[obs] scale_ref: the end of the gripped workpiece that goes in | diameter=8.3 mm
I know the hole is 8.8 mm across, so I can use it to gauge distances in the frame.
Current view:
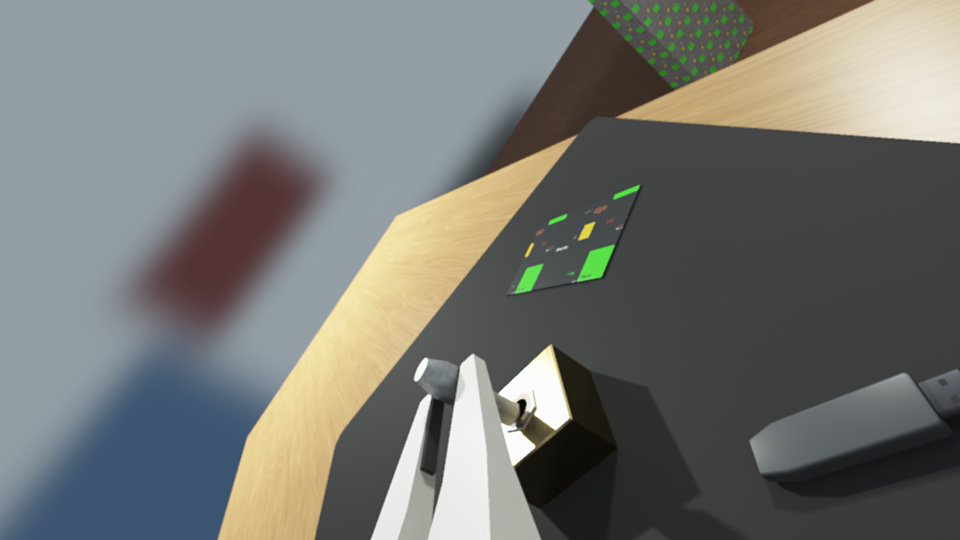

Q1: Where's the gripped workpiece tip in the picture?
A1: (514, 415)
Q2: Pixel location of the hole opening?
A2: (518, 410)
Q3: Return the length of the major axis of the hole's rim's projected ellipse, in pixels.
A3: 26 px
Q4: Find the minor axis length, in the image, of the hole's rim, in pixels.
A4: 13 px
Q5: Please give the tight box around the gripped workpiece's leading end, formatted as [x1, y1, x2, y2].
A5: [509, 407, 519, 424]
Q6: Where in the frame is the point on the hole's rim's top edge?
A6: (524, 398)
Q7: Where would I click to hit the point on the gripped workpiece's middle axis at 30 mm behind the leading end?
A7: (439, 378)
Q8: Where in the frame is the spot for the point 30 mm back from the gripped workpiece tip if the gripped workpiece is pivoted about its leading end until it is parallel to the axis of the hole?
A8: (444, 373)
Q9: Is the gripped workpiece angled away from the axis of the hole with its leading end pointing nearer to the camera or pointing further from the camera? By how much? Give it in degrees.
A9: Nearer, 4°
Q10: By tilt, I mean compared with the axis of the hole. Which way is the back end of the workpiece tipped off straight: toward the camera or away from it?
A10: The back end is tipped away from the camera.
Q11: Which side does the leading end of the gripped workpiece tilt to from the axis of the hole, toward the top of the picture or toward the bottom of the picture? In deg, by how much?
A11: Up, 4°
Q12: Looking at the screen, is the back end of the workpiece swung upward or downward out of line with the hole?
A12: downward
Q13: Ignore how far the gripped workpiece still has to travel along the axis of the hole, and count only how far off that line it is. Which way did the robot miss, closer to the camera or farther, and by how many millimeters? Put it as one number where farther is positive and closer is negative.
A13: -2 mm
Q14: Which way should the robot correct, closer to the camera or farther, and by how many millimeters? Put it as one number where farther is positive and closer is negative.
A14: +2 mm
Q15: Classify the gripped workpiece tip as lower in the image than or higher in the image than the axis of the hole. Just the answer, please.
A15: Lower
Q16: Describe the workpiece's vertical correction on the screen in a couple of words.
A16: Move it up
